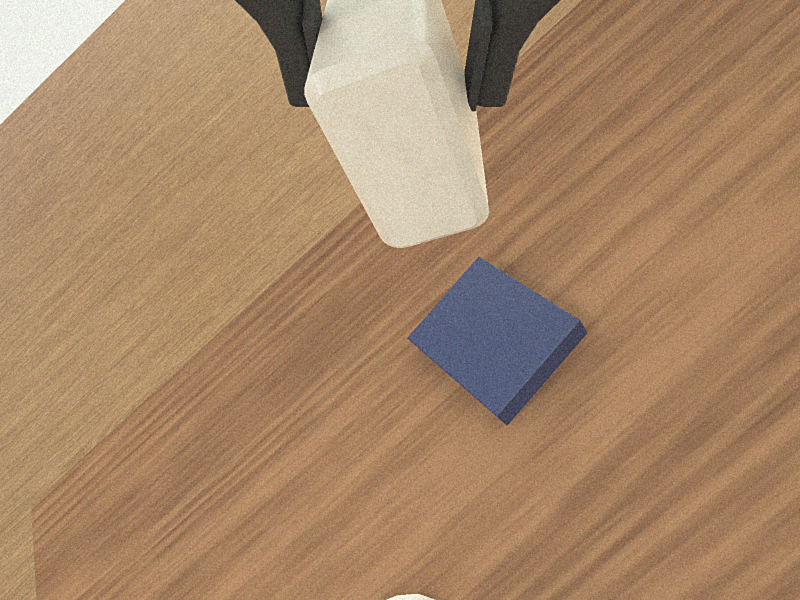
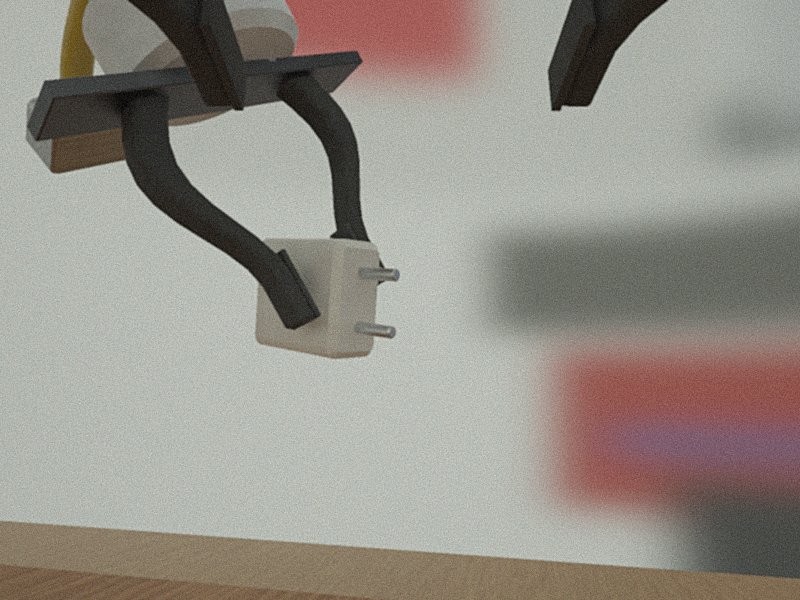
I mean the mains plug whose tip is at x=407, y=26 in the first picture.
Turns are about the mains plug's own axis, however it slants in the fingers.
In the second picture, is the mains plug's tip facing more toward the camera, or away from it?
toward
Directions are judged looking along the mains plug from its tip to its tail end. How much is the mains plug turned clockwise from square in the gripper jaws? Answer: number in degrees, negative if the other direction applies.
22
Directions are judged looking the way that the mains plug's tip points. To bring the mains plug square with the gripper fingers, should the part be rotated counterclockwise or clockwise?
clockwise
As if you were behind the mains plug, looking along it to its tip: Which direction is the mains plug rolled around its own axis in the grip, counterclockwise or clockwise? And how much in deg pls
22° counterclockwise
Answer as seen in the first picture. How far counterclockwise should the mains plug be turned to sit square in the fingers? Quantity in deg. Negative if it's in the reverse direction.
-22
